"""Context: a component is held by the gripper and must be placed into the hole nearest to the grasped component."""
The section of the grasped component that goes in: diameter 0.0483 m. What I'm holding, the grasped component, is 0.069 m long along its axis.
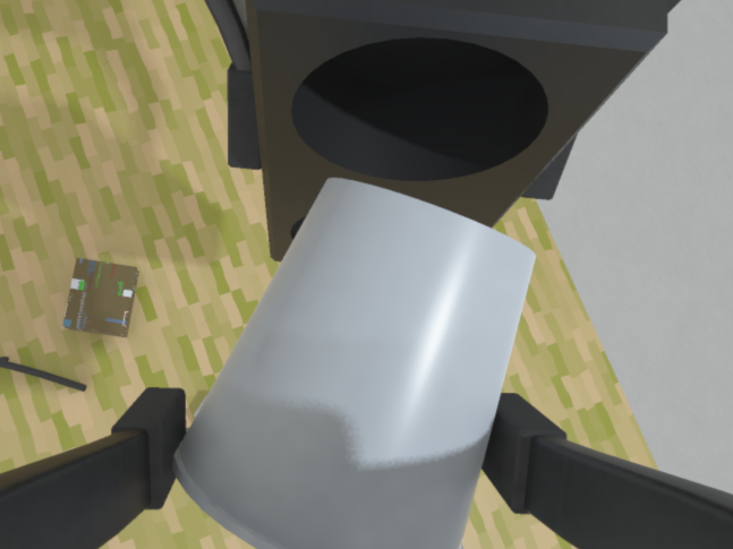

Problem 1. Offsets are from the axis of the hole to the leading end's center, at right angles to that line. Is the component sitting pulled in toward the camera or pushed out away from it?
Pushed out away from the camera, 4.5 mm.
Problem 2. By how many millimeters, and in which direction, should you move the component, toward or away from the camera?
4.5 mm toward the camera
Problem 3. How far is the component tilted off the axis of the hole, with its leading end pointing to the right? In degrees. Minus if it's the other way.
18.1
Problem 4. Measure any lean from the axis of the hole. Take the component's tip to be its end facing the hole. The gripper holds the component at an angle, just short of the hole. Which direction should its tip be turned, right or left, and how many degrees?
Left, 18.1 degrees
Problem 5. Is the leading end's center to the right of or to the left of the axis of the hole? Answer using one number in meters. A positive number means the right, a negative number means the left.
0.0044
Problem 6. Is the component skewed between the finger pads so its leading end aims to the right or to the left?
Right
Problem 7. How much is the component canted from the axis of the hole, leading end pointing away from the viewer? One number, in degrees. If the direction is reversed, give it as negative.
-16.7
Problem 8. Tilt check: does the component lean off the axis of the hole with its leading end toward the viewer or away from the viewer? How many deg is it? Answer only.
Toward, 16.7 deg
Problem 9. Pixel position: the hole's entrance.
[414, 123]
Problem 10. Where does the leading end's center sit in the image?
[428, 219]
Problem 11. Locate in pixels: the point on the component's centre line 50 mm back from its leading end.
[346, 422]
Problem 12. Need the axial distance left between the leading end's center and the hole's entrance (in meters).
0.0206 m
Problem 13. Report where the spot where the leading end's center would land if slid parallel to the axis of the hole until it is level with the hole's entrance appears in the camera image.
[433, 134]
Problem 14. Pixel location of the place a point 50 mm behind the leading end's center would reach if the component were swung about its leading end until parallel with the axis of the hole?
[413, 446]
